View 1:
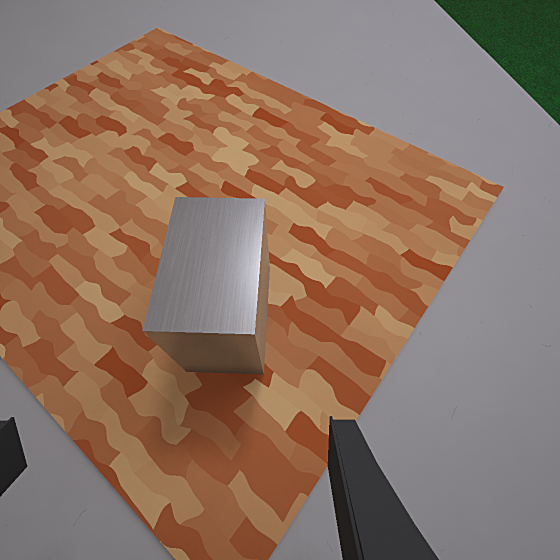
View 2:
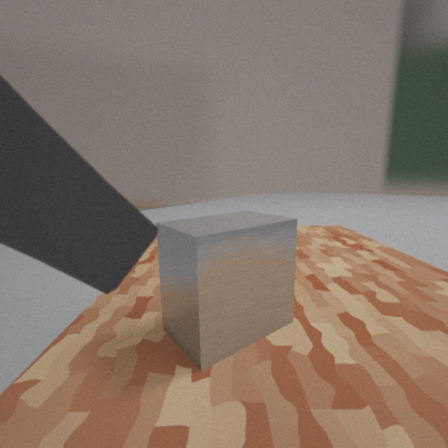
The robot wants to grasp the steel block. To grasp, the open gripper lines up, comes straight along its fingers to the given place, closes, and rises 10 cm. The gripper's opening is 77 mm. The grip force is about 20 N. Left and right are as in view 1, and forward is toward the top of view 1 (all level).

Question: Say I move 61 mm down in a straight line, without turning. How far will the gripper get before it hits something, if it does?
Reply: About 52 mm
